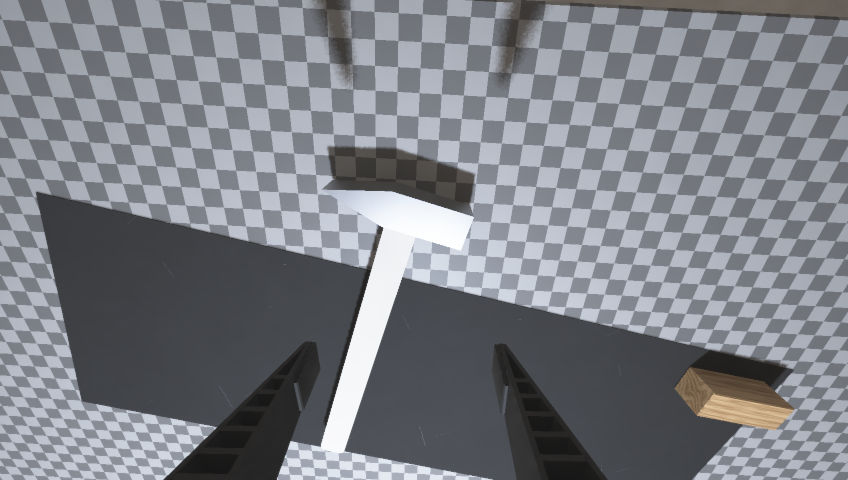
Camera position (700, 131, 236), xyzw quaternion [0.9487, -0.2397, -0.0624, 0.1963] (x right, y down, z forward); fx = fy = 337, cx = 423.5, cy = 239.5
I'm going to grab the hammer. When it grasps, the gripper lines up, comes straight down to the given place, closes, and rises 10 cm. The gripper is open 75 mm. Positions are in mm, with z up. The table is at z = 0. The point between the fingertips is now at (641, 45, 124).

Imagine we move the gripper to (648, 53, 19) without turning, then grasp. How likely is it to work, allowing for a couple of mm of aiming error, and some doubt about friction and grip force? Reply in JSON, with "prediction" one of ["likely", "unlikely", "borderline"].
{"prediction": "borderline"}

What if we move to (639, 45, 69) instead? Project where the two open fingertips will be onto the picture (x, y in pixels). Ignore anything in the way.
(344, 289) and (474, 290)

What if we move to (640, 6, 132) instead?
(362, 430) and (530, 433)

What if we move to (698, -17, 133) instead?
(501, 422) and (678, 425)

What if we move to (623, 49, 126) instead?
(277, 367) and (451, 369)

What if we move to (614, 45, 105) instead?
(286, 347) and (436, 349)

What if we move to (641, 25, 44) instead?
(373, 291) and (485, 292)

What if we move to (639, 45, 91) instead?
(335, 312) and (479, 313)

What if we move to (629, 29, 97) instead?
(333, 349) and (475, 351)
